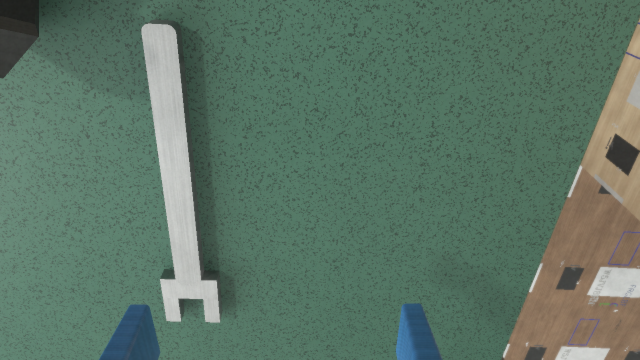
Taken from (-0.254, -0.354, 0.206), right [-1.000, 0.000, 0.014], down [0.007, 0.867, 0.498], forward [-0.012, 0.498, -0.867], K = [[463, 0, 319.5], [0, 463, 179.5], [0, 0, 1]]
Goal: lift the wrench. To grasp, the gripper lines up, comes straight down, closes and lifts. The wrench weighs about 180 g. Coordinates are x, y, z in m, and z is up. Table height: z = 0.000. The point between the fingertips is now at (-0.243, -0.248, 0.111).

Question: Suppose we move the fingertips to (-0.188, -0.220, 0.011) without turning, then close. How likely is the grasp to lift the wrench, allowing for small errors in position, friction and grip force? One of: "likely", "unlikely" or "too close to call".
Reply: unlikely

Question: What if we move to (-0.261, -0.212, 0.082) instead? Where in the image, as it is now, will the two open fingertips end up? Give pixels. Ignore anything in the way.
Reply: (240, 337) and (425, 337)

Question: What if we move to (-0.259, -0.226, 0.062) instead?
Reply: (240, 275) and (414, 275)

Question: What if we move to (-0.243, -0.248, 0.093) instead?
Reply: (170, 289) and (390, 288)

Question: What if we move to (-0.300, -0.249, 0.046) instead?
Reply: (341, 205) and (512, 205)

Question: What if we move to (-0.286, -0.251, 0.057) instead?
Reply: (305, 216) and (486, 216)

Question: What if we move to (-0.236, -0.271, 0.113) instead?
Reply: (112, 277) and (382, 276)

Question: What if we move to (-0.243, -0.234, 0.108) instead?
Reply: (165, 357) and (393, 356)
